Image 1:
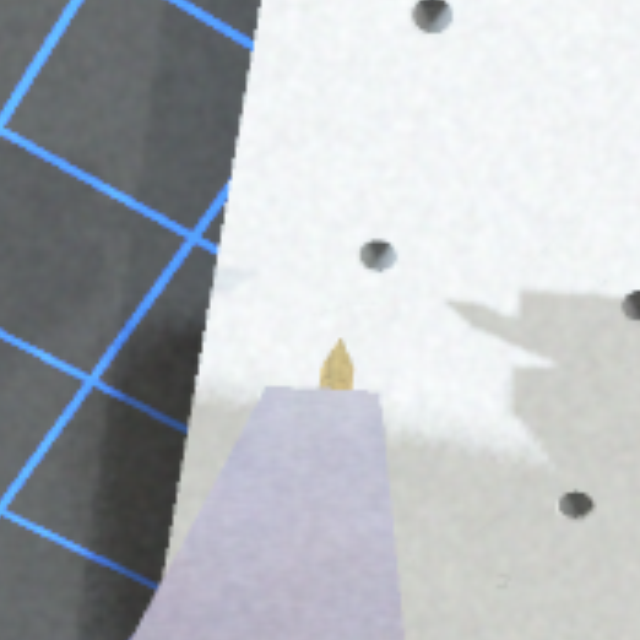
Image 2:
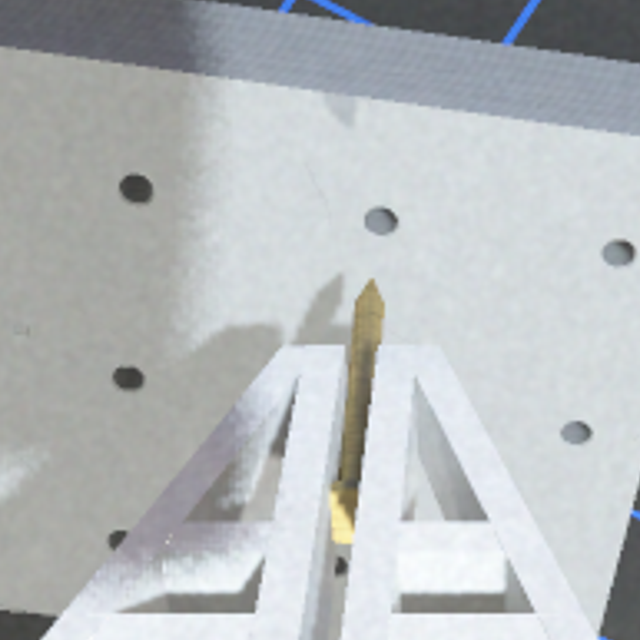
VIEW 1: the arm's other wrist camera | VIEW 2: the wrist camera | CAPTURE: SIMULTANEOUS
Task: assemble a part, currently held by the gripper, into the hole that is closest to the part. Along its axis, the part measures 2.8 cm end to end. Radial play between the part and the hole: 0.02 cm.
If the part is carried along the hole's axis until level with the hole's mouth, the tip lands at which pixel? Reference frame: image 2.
[380, 201]
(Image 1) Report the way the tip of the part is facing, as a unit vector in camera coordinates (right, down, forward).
[0.00, -0.60, 0.80]
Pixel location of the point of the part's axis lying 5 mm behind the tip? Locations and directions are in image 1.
[336, 381]
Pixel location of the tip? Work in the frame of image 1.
[340, 340]
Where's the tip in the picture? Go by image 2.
[371, 279]
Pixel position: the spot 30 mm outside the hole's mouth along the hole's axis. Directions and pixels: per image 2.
[356, 454]
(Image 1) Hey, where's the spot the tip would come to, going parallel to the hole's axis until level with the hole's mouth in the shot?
[350, 255]
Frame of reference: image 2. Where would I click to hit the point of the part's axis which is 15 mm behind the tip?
[361, 399]
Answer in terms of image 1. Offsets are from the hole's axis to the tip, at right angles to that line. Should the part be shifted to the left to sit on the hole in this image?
No
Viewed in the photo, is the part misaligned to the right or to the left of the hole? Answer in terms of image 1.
Left
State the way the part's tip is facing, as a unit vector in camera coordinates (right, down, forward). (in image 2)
[-0.02, -0.62, 0.79]
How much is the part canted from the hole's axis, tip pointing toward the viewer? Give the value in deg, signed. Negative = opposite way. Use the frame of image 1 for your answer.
-1
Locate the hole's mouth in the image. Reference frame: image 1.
[378, 257]
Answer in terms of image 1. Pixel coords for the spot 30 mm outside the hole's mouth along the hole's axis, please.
[355, 510]
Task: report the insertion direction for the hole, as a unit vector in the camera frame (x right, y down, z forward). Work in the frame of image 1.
[0.00, -0.61, 0.79]
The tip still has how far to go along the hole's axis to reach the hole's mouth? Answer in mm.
11.2 mm
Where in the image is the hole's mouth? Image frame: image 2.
[380, 222]
